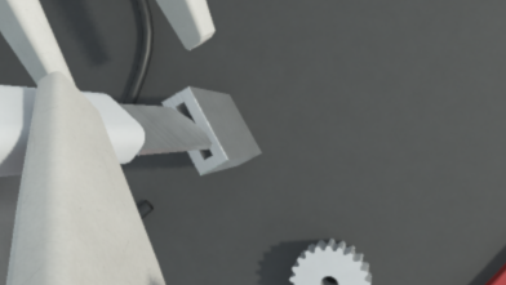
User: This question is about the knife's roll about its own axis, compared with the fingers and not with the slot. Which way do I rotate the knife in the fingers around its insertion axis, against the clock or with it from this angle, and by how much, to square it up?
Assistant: With the clock, 21°
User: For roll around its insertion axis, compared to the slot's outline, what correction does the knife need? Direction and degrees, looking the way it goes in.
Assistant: Clockwise 21°
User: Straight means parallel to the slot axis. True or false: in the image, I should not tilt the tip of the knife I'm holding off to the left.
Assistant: False
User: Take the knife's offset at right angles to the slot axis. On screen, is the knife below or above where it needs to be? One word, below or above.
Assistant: above
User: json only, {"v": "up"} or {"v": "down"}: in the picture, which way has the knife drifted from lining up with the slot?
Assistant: {"v": "up"}
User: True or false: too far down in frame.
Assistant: False
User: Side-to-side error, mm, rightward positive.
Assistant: 2 mm
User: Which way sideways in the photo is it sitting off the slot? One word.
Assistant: right
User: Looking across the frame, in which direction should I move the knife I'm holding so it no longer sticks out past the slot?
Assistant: To the left.
